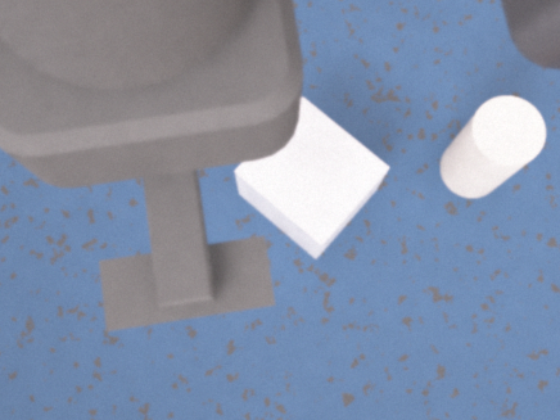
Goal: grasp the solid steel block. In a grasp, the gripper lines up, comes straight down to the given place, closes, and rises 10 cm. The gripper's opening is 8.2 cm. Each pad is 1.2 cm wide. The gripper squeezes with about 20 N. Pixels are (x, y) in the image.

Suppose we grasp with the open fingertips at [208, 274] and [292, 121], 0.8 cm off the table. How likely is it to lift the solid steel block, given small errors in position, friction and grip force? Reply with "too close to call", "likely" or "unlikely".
too close to call
